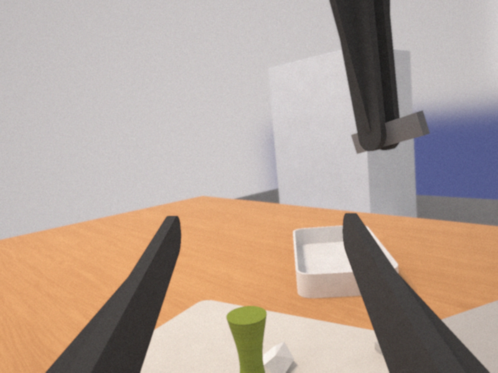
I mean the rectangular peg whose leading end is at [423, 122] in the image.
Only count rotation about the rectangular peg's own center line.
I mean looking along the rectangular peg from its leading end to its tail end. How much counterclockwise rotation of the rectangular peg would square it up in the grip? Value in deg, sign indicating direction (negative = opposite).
-12

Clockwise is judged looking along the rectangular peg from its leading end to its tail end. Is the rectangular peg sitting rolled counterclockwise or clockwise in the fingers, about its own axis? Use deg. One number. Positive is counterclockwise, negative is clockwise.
12

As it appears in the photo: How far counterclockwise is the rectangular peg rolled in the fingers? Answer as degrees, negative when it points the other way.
12

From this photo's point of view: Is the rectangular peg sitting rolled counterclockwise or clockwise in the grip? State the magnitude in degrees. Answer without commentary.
12 degrees counterclockwise
